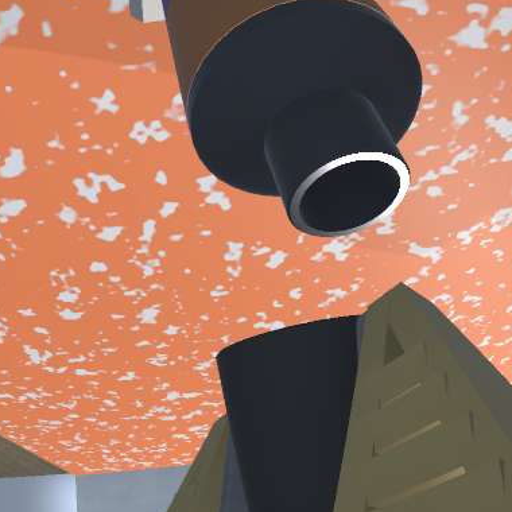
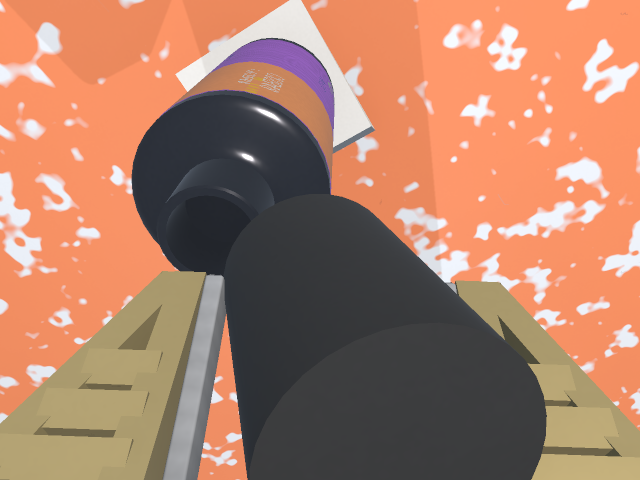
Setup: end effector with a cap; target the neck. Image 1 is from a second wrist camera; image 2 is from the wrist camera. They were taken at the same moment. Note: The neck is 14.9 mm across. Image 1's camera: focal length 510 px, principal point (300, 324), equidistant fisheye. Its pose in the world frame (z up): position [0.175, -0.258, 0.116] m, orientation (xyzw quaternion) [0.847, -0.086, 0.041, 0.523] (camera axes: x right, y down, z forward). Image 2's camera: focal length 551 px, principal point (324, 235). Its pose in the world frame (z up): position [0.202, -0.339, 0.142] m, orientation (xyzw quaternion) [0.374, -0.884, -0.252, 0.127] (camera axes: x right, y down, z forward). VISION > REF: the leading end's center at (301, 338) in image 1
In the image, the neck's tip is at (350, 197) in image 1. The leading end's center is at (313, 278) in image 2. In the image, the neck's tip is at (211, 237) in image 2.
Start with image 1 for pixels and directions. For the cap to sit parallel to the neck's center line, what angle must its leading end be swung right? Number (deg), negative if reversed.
-7
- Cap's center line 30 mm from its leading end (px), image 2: (403, 457)

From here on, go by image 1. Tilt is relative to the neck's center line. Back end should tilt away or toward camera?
toward

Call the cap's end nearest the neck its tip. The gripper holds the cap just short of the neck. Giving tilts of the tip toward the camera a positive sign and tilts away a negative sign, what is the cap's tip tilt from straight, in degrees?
+14°
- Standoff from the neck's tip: 10.2 mm

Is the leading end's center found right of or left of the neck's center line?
Left

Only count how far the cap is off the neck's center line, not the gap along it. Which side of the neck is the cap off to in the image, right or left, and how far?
Left, 11.1 mm
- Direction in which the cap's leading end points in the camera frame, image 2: [-0.22, -0.33, 0.92]
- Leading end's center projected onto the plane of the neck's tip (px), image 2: (316, 239)
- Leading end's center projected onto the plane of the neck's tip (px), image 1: (279, 268)
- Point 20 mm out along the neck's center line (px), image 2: (169, 326)

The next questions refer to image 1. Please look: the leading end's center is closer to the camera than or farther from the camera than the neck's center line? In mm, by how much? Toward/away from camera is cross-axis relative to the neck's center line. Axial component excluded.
Farther, 8.9 mm
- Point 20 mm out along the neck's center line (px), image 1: (418, 356)

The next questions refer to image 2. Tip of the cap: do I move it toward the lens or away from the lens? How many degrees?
Toward the lens, 11°

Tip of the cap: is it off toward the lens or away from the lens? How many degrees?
Away from the lens, 11°
